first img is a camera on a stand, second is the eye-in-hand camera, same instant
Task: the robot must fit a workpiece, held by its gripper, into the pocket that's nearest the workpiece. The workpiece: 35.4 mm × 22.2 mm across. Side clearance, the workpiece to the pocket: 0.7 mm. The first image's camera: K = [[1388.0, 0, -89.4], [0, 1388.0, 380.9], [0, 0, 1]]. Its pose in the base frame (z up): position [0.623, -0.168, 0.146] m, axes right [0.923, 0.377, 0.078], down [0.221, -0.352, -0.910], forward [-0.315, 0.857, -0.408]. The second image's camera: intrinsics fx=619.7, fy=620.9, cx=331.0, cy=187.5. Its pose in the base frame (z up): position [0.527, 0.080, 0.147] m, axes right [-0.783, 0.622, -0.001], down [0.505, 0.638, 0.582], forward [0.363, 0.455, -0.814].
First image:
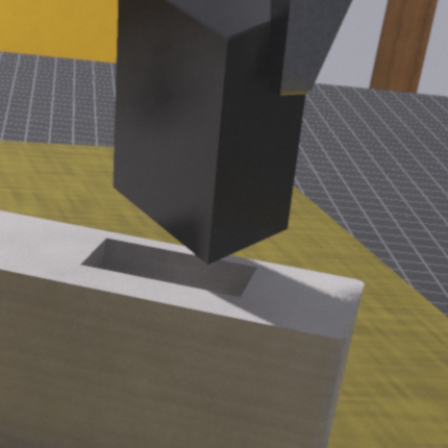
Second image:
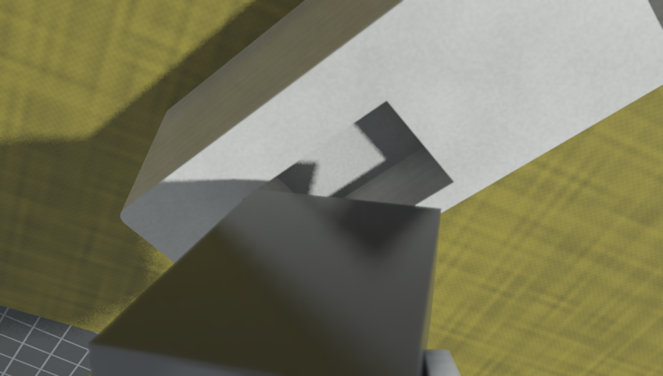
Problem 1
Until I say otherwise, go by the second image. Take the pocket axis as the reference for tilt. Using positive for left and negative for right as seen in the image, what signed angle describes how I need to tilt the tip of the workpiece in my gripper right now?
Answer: 11.7°
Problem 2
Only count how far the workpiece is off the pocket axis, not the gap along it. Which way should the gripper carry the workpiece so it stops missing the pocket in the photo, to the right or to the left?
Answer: It should carry it to the right.
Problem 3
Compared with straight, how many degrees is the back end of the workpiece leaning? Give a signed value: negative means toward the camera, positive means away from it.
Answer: -17.8°
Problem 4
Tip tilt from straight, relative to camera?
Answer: 17.8° away from the camera.
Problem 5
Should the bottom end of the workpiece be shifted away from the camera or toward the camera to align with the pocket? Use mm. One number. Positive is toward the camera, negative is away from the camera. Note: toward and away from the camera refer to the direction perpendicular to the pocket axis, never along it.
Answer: 5
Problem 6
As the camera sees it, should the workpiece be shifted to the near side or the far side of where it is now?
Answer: the near side
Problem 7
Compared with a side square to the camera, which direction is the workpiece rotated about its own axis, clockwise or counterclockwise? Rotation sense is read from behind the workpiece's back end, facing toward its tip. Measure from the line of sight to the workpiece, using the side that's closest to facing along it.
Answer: counterclockwise
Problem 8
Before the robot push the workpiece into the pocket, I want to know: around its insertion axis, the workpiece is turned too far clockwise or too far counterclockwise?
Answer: Too far clockwise
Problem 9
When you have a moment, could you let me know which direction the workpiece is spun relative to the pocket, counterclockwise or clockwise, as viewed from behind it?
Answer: Clockwise
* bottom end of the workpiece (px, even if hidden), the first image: [197, 209]
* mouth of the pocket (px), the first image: [169, 266]
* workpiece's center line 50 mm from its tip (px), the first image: [213, 11]
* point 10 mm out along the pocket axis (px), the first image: [176, 224]
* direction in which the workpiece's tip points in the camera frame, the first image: [0.08, 0.72, 0.69]
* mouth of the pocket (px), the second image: [347, 190]
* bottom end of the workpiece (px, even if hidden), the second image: [343, 252]
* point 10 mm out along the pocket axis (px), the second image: [348, 221]
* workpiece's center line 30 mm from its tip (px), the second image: [303, 334]
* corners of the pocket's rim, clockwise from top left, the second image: [242, 199], [386, 100], [454, 182], [314, 265]
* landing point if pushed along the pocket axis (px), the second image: [342, 209]
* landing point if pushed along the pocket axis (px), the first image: [188, 265]
